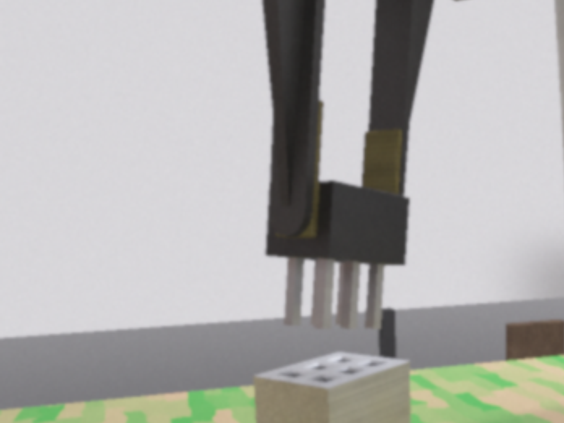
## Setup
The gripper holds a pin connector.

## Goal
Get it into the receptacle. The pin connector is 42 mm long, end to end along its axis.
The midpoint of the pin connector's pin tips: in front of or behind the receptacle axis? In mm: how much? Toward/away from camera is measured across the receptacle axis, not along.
Can't tell exactly from this view: probably between 2.0 mm in front and 8.0 mm behind. A closer look or another angle would help.

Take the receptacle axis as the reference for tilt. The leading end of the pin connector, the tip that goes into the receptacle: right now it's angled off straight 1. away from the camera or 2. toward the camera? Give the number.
2

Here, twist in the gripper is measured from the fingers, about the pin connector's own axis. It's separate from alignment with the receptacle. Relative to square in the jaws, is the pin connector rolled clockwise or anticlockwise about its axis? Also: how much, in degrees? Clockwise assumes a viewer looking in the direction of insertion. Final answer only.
2° clockwise

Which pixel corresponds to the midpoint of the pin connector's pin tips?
[333, 326]

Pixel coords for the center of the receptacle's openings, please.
[334, 368]

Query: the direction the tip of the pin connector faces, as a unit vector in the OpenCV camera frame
[-0.06, 1.00, 0.05]

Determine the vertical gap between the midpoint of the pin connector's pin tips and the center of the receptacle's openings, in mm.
13.0

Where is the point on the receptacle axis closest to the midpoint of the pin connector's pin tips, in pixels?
[332, 326]

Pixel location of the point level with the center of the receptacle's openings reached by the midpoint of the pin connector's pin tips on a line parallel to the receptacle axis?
[334, 368]
